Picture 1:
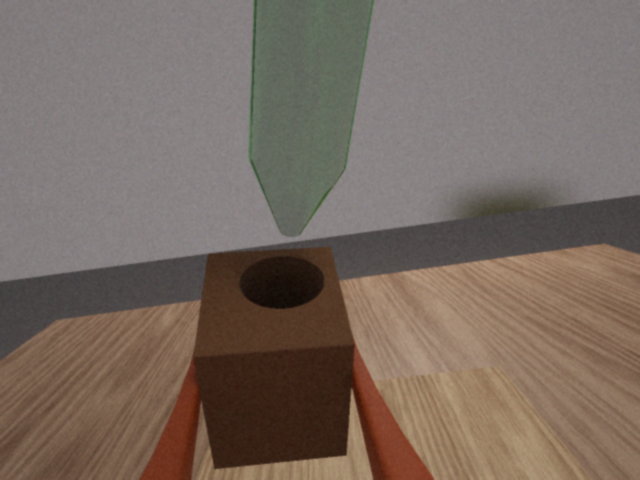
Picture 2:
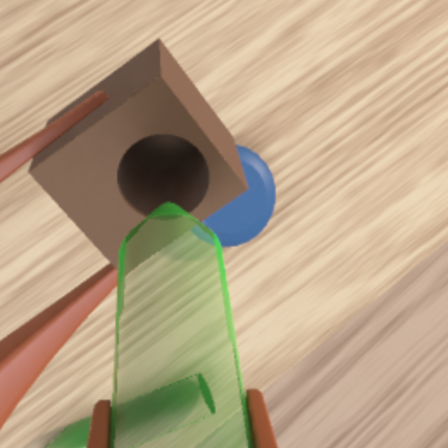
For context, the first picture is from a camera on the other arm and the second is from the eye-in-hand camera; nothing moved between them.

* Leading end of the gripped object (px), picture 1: [290, 230]
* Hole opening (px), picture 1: [282, 280]
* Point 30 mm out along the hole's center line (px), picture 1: [279, 198]
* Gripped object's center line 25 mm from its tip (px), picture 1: [298, 155]
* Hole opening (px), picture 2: [163, 178]
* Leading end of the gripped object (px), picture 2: [168, 213]
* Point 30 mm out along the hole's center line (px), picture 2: [165, 218]
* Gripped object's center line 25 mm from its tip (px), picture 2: [171, 262]
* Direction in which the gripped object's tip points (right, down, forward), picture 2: [-0.13, -0.53, 0.84]
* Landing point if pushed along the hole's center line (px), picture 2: [167, 187]
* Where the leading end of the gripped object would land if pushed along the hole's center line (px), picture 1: [291, 281]
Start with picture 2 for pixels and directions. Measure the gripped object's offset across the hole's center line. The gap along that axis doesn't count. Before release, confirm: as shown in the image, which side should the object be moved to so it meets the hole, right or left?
Left
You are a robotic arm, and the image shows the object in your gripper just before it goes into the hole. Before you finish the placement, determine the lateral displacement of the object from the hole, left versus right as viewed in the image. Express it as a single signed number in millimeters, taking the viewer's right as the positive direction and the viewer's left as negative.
+0.9 mm
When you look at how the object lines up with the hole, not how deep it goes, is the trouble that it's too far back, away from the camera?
Yes
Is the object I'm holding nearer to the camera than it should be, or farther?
It's farther than it should be.
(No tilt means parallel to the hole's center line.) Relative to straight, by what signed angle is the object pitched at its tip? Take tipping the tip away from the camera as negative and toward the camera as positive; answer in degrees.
+7°
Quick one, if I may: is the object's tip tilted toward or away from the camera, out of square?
Toward
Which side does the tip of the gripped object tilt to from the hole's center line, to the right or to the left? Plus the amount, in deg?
0°
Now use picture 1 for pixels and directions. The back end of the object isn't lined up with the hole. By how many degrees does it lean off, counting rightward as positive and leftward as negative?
+6°
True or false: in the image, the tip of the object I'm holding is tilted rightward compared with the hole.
False
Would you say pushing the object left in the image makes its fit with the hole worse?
No
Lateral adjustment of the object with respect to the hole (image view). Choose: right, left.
Left
